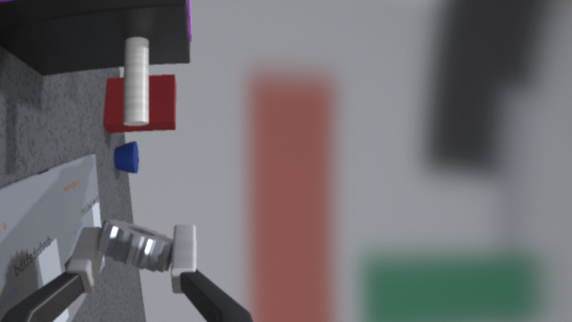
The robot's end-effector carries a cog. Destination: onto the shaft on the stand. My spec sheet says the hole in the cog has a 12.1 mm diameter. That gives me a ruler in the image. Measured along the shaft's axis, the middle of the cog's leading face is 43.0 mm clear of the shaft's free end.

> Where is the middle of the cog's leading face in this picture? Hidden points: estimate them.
(141, 231)
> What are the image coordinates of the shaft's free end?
(135, 123)
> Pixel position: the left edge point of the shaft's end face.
(123, 123)
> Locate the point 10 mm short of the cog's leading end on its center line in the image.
(133, 254)
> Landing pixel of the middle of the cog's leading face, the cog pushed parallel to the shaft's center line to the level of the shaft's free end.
(139, 123)
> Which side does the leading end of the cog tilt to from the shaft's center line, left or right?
right
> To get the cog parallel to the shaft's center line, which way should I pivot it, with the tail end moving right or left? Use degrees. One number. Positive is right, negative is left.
20
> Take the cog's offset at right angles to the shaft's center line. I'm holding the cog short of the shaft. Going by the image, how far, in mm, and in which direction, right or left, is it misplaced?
1.3 mm, right
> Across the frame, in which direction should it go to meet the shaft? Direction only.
left
